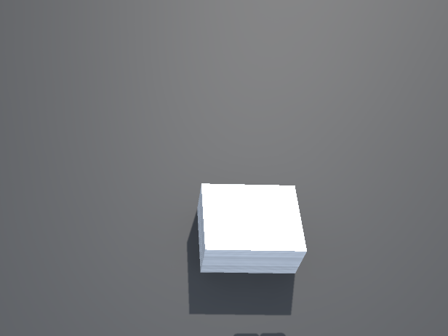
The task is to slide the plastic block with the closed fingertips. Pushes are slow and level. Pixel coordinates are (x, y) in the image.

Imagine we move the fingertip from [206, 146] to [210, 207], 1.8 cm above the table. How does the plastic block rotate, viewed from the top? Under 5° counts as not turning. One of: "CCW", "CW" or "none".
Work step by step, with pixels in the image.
In the image, it goes mostly down.
The center of mass is at [248, 228]. Projected to the push's height, it's at [250, 221].
The push's line passes left of the center of mass.
Pushing down, left of the center of mass, turns it counterclockwise.
Answer: CCW
